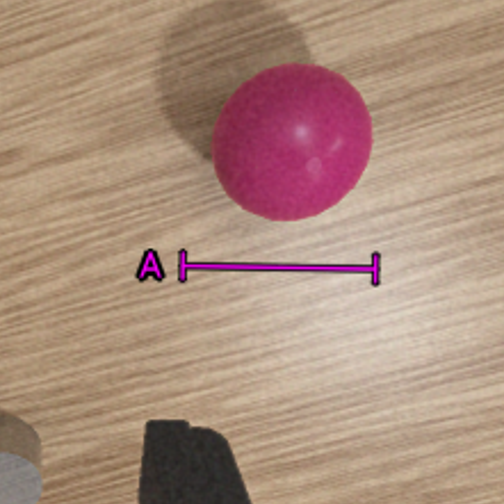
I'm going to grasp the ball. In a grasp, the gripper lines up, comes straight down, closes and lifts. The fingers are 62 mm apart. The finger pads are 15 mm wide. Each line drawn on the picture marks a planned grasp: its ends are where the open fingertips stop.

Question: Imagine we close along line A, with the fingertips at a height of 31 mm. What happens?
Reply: The fingers miss it, and close on air.
